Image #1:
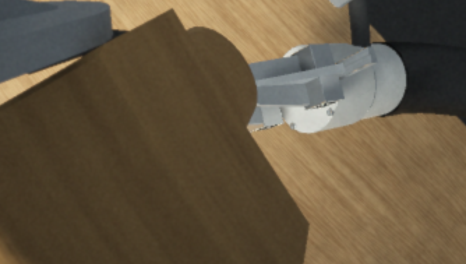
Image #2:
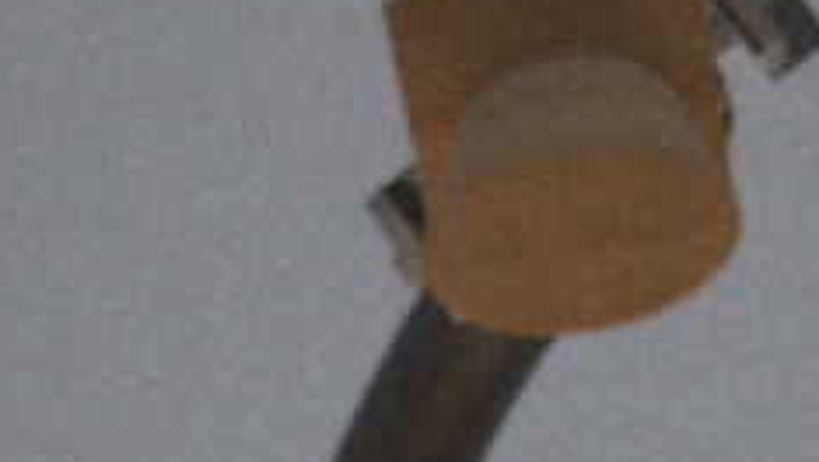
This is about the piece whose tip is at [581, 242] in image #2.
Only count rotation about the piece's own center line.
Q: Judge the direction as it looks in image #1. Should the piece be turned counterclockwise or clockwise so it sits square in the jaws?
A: clockwise
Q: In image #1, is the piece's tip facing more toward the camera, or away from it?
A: away
